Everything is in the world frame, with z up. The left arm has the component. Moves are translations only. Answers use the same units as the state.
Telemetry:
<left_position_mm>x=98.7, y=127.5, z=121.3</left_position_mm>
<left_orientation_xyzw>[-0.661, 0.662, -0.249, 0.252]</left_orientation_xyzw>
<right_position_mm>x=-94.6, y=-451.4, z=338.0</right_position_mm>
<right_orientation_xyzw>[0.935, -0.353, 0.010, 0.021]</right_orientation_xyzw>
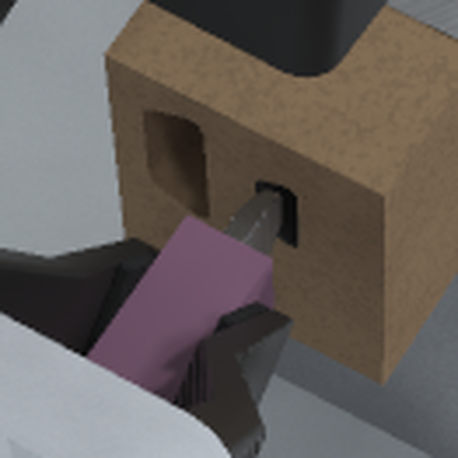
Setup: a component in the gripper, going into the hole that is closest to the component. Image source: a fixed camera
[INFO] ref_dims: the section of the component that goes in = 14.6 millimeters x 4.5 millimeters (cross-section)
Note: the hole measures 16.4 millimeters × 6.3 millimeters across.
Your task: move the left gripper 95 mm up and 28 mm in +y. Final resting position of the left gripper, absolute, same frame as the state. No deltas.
x=98.7, y=155.5, z=216.3
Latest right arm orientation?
[0.935, -0.353, 0.010, 0.021]
